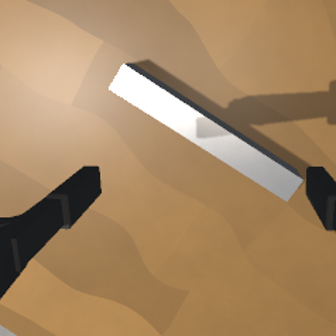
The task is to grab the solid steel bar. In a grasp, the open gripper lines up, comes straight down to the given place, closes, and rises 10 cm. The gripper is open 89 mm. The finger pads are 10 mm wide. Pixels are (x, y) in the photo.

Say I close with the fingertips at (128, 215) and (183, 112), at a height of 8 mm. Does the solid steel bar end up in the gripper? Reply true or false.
false
